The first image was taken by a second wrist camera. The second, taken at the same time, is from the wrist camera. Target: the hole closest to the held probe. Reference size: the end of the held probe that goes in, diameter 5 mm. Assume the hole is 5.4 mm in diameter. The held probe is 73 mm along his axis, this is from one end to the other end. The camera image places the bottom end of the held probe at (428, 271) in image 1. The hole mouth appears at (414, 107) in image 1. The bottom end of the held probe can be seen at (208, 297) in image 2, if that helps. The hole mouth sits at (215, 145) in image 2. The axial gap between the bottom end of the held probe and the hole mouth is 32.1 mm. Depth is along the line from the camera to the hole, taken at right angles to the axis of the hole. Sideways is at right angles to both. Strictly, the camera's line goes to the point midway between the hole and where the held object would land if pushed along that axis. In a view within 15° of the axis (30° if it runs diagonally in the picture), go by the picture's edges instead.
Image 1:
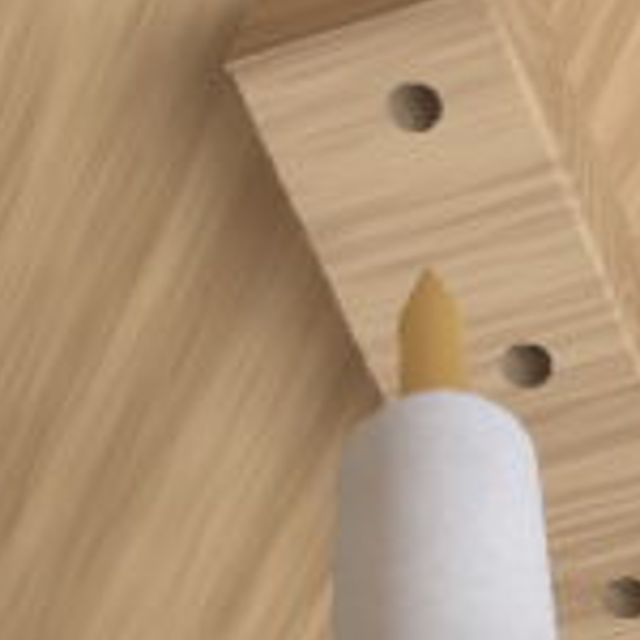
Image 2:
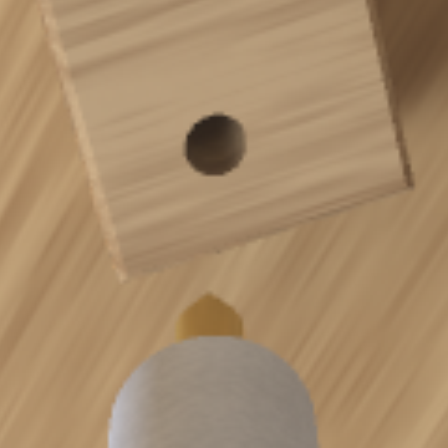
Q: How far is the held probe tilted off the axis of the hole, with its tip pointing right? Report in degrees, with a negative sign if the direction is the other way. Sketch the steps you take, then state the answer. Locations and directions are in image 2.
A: Tip at (208, 297)
20 mm back along its center line: (211, 397)
If it were straight, that would be at (251, 396)
The difference has a component of 36.8 px left
At about 15.05 px/mm, that's 36.8 / 15.05 = 2.4 mm
Its tail end leans asin(2.4 / 20) = 7° that way, so its tip points right
Answer: 7
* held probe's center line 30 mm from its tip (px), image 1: (438, 513)
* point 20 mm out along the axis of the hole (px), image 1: (385, 217)
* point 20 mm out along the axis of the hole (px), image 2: (253, 218)
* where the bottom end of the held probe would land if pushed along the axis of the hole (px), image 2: (153, 171)
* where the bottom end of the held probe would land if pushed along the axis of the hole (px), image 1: (468, 86)
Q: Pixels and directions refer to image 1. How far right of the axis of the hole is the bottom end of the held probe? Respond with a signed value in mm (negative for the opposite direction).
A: 4.4
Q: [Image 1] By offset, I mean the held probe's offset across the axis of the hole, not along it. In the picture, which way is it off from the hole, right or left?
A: right
